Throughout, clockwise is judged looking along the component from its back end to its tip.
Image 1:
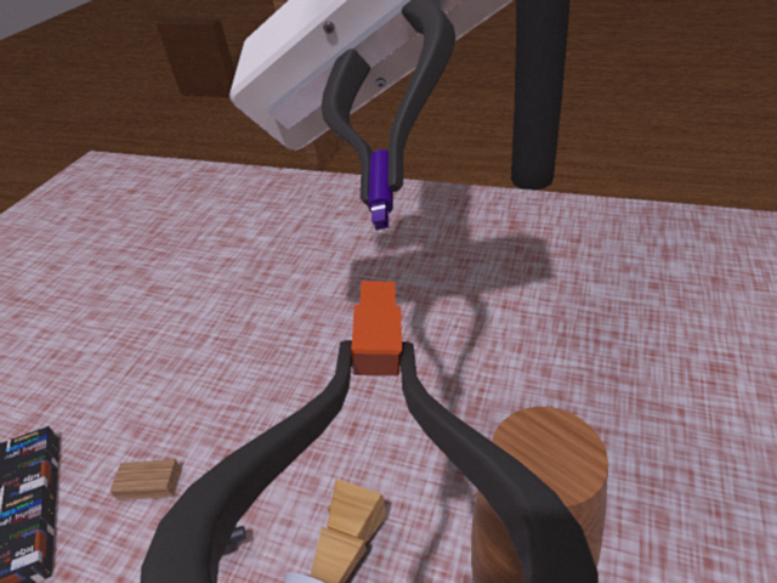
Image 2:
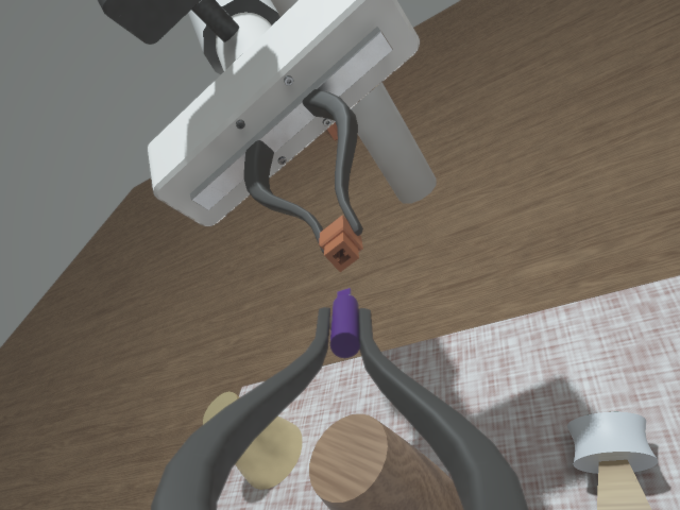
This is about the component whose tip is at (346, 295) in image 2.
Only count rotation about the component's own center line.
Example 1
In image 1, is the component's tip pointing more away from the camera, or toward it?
toward

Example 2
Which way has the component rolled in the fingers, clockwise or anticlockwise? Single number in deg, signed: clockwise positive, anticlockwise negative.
-21
